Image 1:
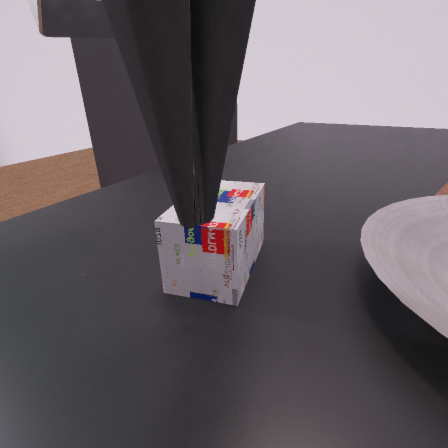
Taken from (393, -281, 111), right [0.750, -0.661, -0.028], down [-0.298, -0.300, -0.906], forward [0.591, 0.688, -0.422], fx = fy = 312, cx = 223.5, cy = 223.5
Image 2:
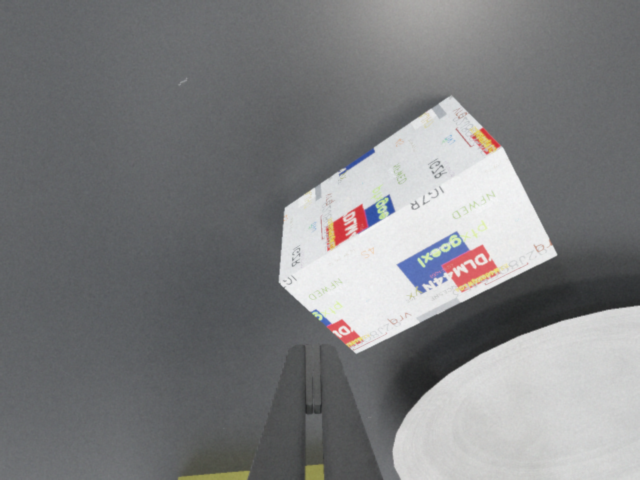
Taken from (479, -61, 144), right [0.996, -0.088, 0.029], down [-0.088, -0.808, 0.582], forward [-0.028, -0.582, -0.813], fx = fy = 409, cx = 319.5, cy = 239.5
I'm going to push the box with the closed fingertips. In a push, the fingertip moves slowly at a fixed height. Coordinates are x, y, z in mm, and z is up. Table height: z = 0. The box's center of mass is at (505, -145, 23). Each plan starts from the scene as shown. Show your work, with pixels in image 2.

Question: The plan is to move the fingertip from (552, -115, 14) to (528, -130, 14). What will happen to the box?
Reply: Center of mass: (402, 228)
Path: (544, 124) to (464, 173)
Looking along the push, its line passes 1 mm right of the center of mass.
That leaves almost no lever to turn it.
Answer: It slides along with almost no turn.

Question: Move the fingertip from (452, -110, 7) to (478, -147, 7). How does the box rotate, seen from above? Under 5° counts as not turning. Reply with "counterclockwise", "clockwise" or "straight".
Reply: Center of mass: (402, 228)
Path: (244, 131) to (326, 217)
Looking along the push, its line passes 23 mm right of the center of mass.
Pushing on the right turns it counterclockwise.
Answer: counterclockwise

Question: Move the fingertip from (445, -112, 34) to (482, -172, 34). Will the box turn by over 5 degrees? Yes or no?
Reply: Center of mass: (402, 228)
Path: (208, 174) to (344, 309)
Looking along the push, its line passes 34 mm right of the center of mass.
Pushing on the right turns it counterclockwise.
Answer: Yes

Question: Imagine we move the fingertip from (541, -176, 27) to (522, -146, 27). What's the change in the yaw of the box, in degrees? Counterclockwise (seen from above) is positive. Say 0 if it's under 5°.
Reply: Center of mass: (402, 228)
Path: (493, 290) to (453, 232)
Looking along the push, its line passes 14 mm right of the center of mass.
Pushing on the right turns it counterclockwise.
Answer: 18

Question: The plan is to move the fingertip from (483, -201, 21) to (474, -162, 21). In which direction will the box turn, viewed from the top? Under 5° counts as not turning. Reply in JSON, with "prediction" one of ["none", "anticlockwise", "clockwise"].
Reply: Center of mass: (402, 228)
Path: (348, 334) to (322, 267)
Looking along the push, its line passes 33 mm left of the center of mass.
Pushing on the left turns it clockwise.
Answer: {"prediction": "clockwise"}
